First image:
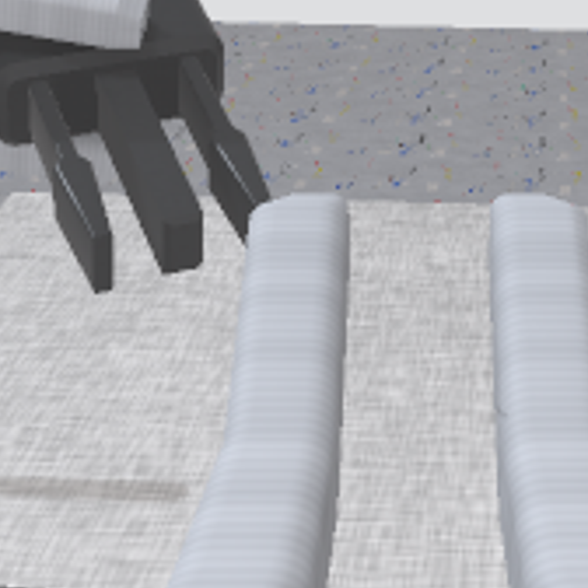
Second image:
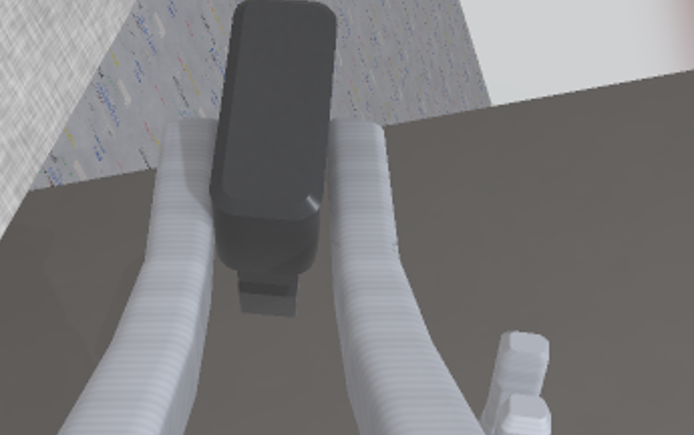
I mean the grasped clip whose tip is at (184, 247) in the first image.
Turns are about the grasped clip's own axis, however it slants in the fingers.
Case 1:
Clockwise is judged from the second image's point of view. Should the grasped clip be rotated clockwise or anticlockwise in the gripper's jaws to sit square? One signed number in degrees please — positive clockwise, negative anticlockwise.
-5
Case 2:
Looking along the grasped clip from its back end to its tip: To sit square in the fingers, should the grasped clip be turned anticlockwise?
Yes
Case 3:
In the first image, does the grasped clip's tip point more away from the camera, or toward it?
Toward
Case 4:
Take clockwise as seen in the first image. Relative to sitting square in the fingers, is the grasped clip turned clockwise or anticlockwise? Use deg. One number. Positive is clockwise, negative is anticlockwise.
-5
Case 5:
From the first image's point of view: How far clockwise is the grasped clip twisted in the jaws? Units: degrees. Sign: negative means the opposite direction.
-5
